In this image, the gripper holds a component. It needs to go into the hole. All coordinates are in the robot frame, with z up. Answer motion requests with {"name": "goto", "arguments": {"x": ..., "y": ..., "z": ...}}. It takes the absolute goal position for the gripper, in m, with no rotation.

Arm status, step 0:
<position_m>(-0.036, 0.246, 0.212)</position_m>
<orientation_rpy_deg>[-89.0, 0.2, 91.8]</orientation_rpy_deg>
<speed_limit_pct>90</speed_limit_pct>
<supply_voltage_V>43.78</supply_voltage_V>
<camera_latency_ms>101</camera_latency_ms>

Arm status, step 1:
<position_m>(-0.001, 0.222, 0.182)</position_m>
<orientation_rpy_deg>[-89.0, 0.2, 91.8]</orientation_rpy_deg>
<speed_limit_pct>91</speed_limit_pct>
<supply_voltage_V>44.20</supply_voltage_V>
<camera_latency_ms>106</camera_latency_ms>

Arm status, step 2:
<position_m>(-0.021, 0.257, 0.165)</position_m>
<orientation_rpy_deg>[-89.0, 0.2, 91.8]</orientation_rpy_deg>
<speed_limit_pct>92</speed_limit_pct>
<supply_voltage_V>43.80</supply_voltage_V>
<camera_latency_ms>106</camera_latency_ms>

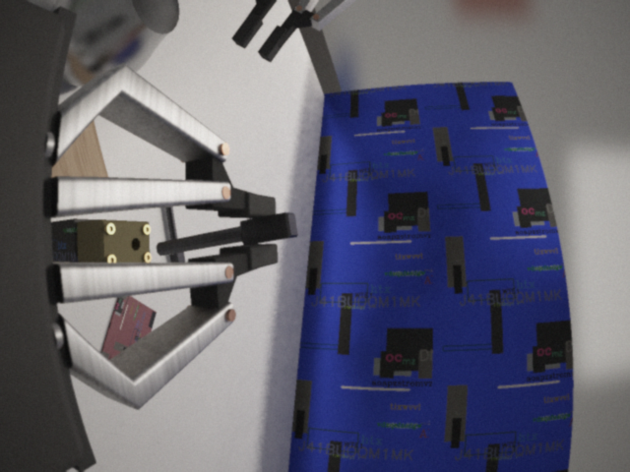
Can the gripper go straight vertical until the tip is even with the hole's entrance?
{"name": "goto", "arguments": {"x": -0.021, "y": 0.257, "z": 0.131}}

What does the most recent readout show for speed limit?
92%
